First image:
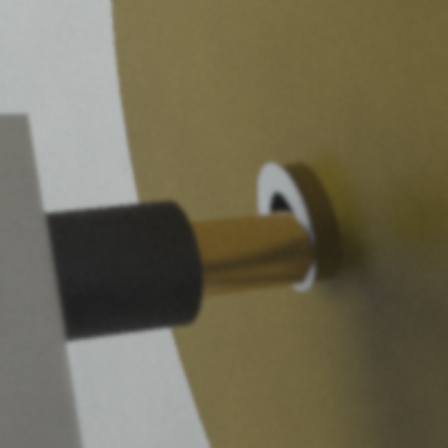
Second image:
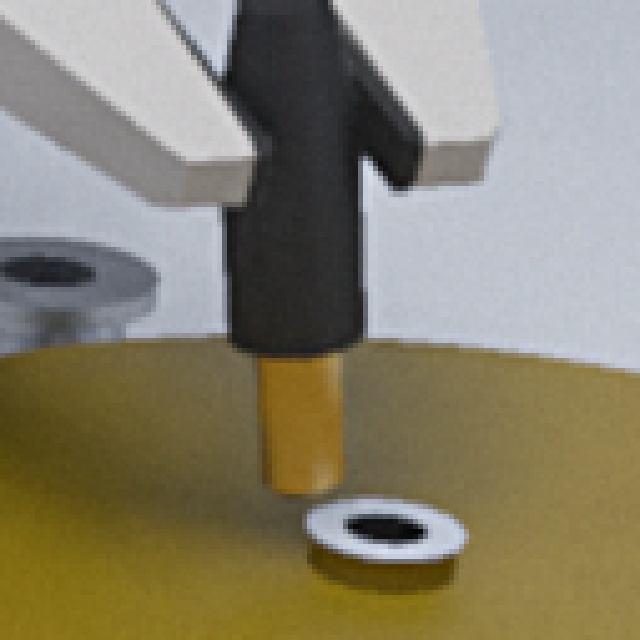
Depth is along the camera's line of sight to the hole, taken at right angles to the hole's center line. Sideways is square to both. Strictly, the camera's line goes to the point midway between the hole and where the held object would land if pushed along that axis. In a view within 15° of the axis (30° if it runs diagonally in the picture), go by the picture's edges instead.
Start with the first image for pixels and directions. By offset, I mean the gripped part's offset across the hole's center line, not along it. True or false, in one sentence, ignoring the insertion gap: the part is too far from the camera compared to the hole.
False, it is not too far from the camera.
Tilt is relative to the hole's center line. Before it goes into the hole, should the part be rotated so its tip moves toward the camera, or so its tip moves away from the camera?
It should be rotated so its tip moves toward the camera.
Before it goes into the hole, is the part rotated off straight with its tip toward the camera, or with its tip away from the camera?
It's rotated with its tip away from the camera.
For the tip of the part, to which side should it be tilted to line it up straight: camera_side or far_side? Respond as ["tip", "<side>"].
["tip", "camera_side"]
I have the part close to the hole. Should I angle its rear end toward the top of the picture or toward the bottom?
Bottom
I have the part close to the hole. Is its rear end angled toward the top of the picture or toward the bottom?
Top
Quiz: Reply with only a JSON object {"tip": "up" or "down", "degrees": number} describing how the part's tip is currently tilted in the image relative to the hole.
{"tip": "down", "degrees": 5}
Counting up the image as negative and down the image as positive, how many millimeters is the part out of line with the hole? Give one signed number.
+2 mm
